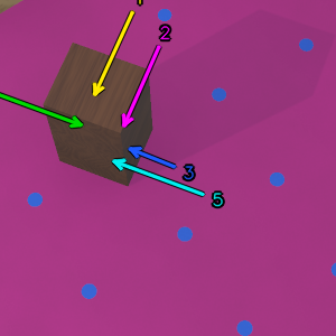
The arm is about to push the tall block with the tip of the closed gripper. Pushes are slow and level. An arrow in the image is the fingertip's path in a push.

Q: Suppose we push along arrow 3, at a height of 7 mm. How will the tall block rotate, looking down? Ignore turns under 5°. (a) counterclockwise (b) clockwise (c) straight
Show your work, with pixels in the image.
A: The push goes from (174, 166) to (130, 149).
In the image, it goes mostly left.
The center of mass is at (101, 117). Projected to the push's height, it's at (105, 139).
The push's line passes through the center of mass.
Pushing left, through the center of mass, slides it with almost no turn.
Answer: c
